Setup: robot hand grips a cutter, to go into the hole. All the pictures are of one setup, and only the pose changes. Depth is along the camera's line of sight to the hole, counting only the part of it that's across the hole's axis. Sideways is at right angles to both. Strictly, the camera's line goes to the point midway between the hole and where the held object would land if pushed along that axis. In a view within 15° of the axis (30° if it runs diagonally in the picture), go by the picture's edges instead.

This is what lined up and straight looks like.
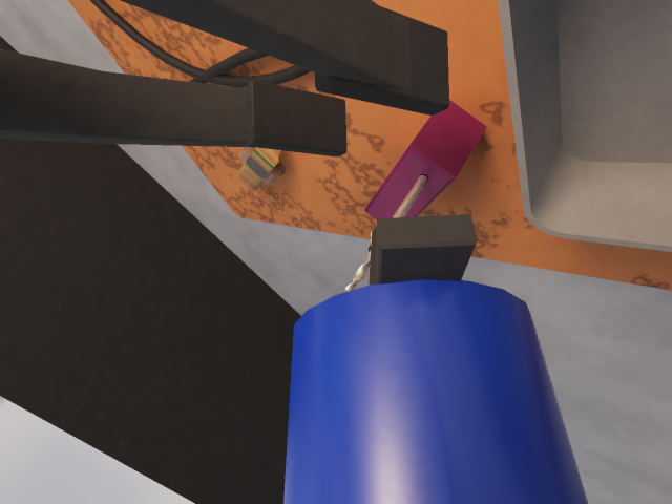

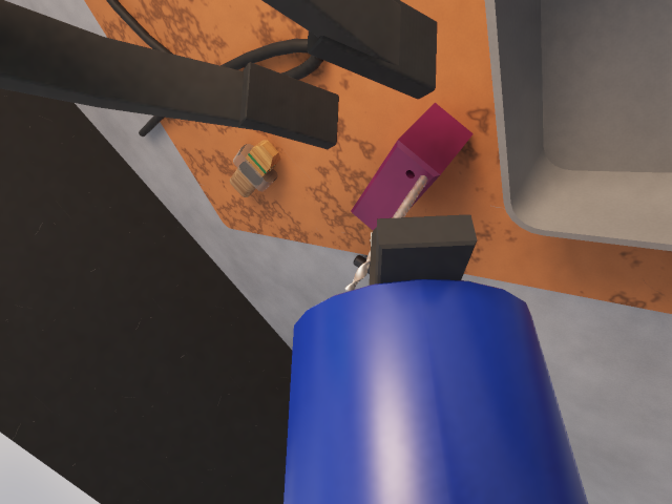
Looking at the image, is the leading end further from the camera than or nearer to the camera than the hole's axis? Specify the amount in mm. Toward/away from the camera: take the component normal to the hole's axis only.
nearer, 3.7 mm
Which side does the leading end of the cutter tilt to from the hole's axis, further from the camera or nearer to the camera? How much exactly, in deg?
nearer, 5.5°
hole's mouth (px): [410, 174]
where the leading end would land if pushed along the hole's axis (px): [424, 177]
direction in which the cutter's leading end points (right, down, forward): [0.52, -0.73, 0.44]

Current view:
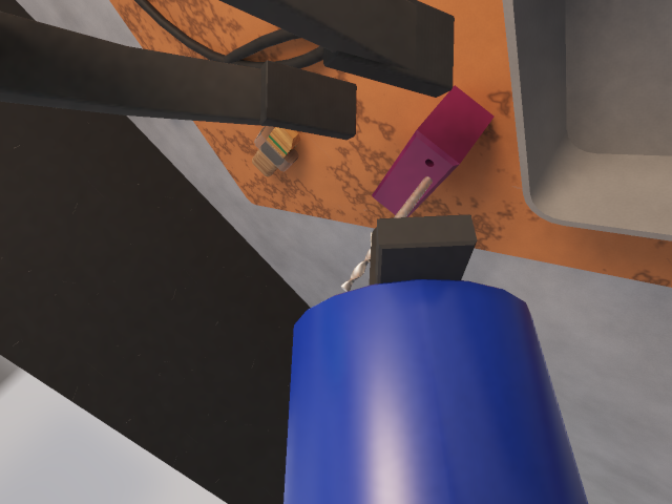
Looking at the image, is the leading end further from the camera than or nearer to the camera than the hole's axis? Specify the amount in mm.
nearer, 1.5 mm
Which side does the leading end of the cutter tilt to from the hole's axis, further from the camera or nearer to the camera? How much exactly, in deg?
0.0°
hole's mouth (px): [429, 163]
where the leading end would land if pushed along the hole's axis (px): [438, 166]
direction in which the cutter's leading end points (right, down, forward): [0.57, -0.71, 0.42]

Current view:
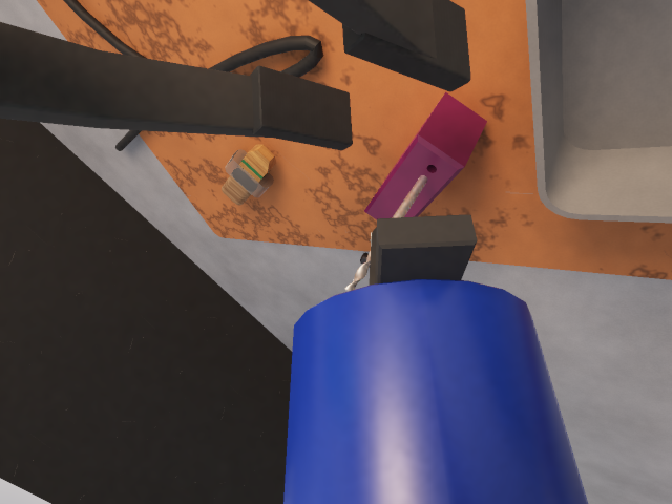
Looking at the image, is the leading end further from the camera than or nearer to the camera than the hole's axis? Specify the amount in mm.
further, 3.7 mm
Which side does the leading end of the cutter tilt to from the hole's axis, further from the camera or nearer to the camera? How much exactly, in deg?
nearer, 6.4°
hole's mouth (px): [431, 168]
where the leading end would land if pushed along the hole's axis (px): [426, 174]
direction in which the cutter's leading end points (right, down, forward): [0.52, -0.73, 0.44]

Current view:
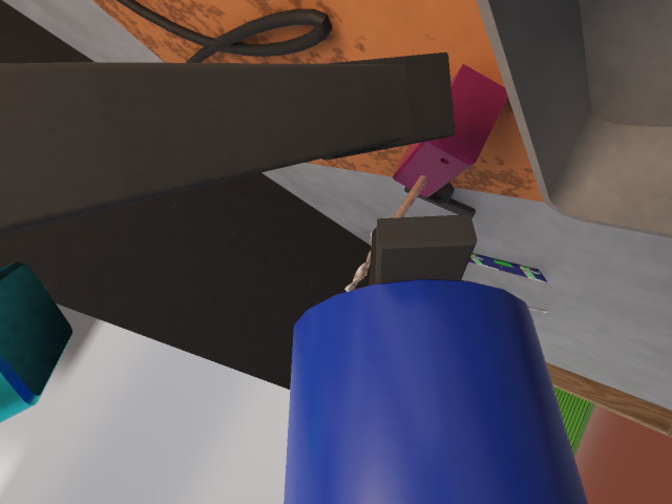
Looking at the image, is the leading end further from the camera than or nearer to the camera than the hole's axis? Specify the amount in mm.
nearer, 0.3 mm
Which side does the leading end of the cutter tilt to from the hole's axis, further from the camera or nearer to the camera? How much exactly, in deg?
further, 19.1°
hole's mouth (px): [444, 161]
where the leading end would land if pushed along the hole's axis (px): [435, 156]
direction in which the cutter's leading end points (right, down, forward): [0.52, -0.73, 0.44]

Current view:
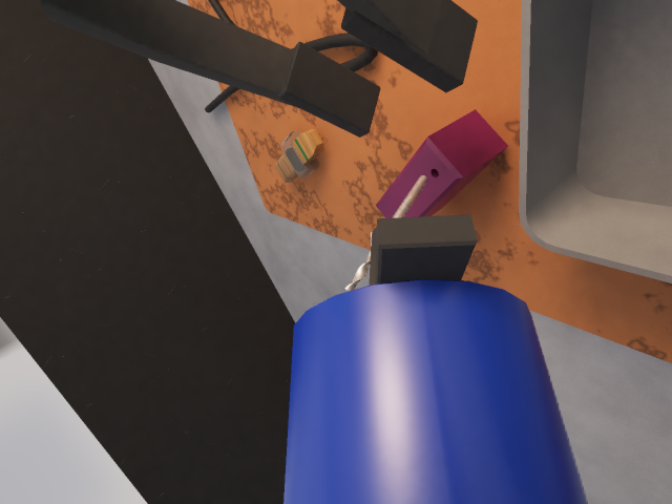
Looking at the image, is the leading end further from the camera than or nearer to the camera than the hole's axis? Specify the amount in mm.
nearer, 1.0 mm
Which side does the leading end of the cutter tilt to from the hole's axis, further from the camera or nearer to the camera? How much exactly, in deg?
further, 0.4°
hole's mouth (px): [434, 173]
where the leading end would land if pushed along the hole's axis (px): [435, 171]
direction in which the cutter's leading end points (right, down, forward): [0.52, -0.73, 0.44]
